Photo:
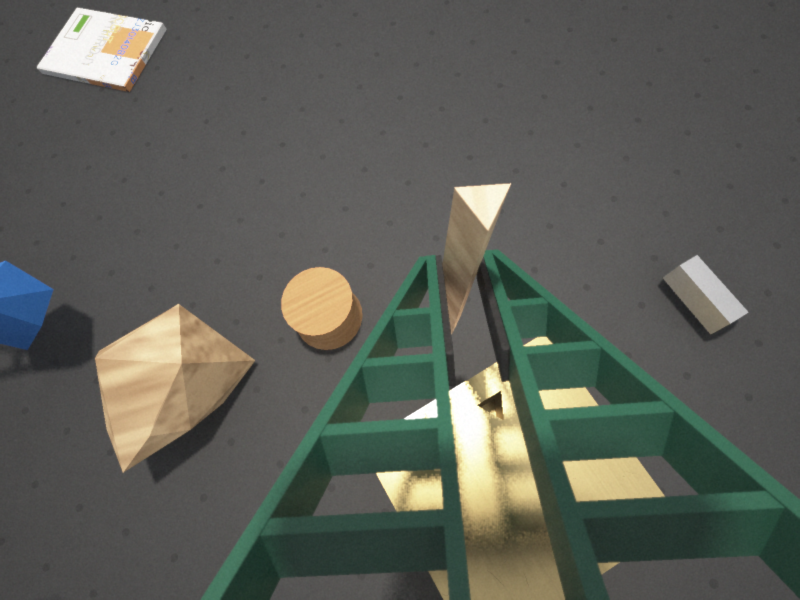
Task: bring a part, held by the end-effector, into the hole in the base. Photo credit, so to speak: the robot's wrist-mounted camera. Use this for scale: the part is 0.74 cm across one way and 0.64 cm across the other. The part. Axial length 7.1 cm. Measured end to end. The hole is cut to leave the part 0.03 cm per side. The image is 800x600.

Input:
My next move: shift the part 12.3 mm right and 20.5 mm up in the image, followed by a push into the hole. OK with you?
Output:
No. That move goes the wrong way. Tilt the part's upper end 3.0° left and 3.4° up in the image, pivoting on its tip. Turn it 27.1° counterclockwise, as seen from its upper end. Shift the part 12.3 mm right and 20.5 mm down in the image. Then guide it straight in.

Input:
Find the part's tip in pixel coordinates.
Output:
[447, 324]

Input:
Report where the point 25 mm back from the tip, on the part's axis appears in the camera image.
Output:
[455, 299]

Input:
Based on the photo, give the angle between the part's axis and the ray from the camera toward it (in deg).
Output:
13.6

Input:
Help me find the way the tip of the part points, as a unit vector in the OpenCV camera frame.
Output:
[0.03, 0.27, 0.96]

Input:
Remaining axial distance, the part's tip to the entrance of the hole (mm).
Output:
Hard to tell when looking along the axis: roughly 5 to 20 mm. A look from the side would settle it.

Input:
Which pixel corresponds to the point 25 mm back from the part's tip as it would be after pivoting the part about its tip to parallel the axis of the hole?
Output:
[449, 293]
